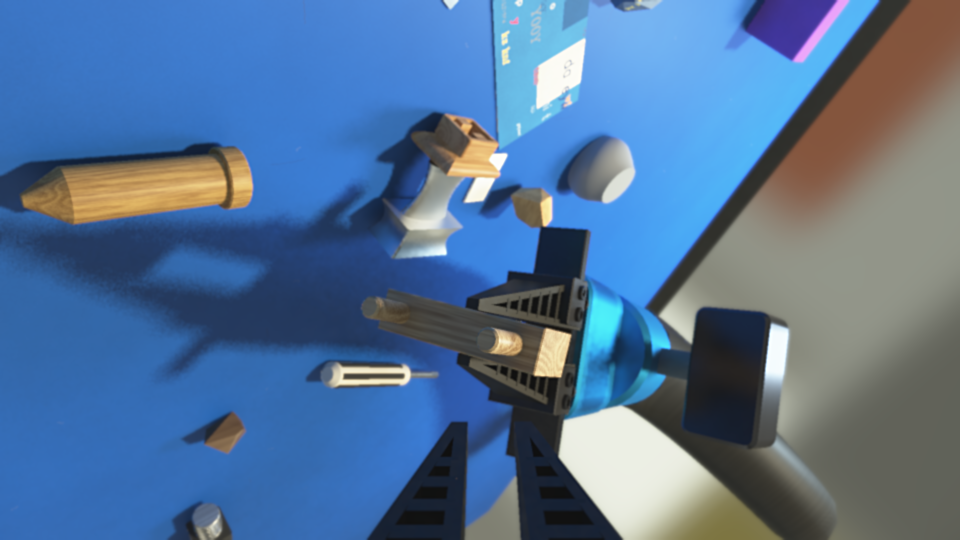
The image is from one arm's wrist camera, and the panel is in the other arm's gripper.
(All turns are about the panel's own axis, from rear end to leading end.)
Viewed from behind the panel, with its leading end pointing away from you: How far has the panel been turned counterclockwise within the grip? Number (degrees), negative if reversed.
5
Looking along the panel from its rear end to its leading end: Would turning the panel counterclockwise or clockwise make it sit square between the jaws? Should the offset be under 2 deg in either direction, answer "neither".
Clockwise
